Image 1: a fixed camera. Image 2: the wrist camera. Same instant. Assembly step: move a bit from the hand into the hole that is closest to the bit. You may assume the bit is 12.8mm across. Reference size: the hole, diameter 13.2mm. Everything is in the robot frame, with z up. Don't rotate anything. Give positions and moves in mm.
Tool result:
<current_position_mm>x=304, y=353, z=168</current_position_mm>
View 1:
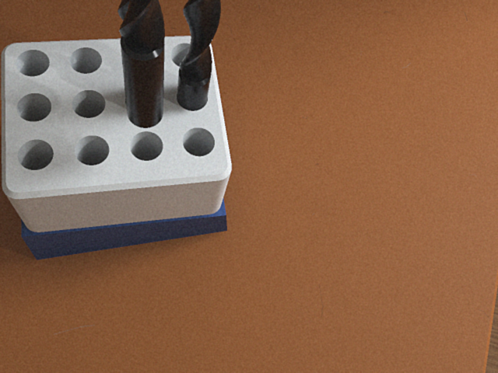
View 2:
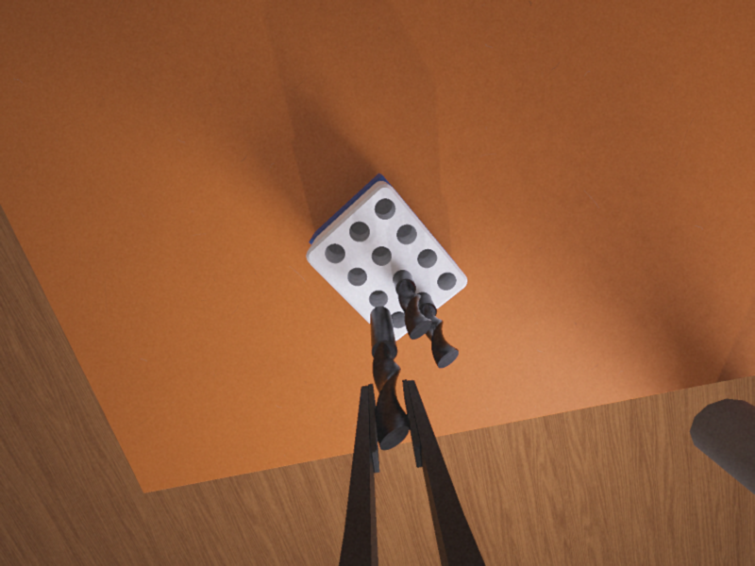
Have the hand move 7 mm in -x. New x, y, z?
x=297, y=353, z=168
